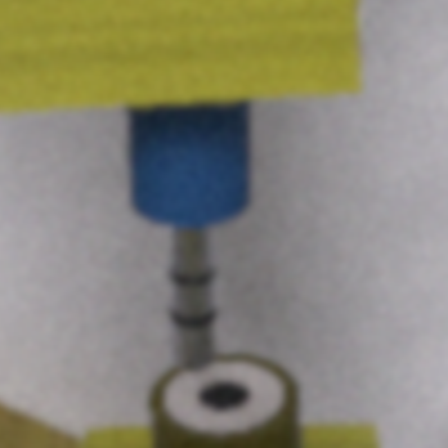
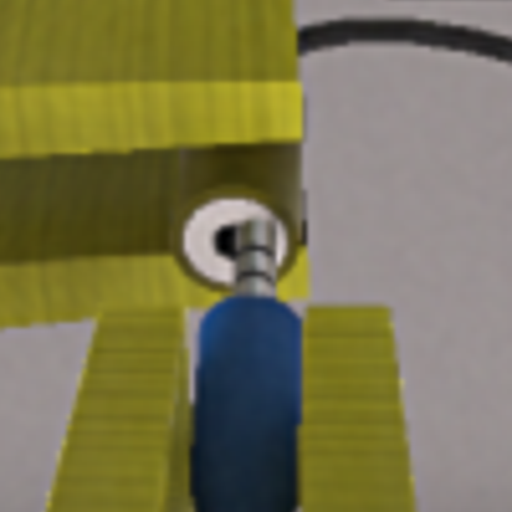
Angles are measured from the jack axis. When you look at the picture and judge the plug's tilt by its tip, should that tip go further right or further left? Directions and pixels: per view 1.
The tip should go further right.
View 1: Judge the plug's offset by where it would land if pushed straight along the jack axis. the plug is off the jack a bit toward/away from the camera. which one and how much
away, 2.2 mm
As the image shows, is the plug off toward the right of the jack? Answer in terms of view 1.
No
